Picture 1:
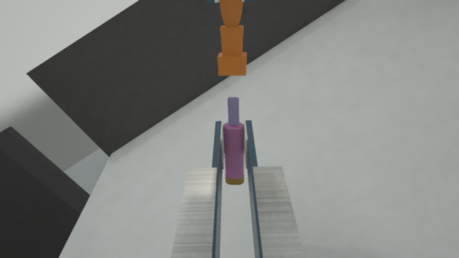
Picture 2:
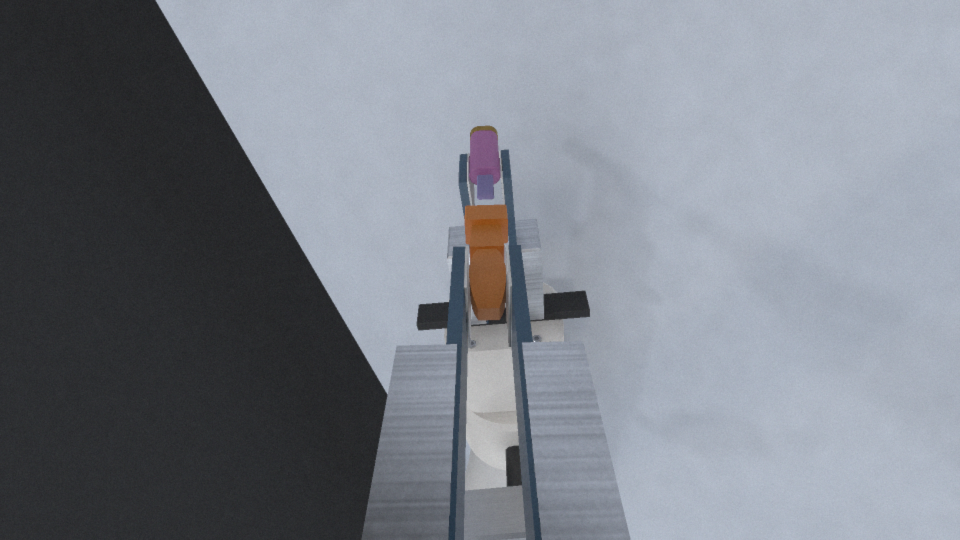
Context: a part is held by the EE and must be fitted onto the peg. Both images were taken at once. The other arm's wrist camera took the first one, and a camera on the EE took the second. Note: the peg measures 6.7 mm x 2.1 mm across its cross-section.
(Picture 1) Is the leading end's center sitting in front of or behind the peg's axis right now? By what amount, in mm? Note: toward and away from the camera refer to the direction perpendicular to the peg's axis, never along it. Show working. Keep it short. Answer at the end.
Picture 1: leading end at (232, 73), peg at (233, 97)
Picture 2: leading end at (486, 216), peg at (485, 197)
Let g be the gap along the axis, d the offset away from picture 1's camera, and s the offset to the right in picture 1
s ≈ 0.0 mm
In picture 1 it looks 13.1 mm out along the axis: 0.92 g + 0.38 d = 13.1
In picture 2 it looks 6.8 mm out along the axis: 0.48 g - 0.88 d - 0.07 s = 6.8
Solving: g = 14.2 mm, d = 0.0 mm
So: 0.0 mm
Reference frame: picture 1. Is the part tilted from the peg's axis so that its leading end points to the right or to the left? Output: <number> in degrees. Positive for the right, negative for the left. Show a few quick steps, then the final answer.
Leading end at (232, 73)
30 mm back along its center line: (231, 11)
If it were straight, that would be at (231, 11)
The difference has a component of 0.0 px to the left
At about 2.09 px/mm, that's 0.0 / 2.09 = 0.0 mm
Its tail end leans asin(0.0 / 30) = 0° that way
So: 0
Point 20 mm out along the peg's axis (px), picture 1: (232, 62)
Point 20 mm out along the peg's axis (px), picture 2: (486, 225)
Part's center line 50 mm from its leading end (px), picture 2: (488, 309)
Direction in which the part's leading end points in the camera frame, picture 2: [0.00, -0.60, 0.80]
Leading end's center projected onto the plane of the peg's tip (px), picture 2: (485, 197)
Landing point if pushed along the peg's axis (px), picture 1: (233, 97)
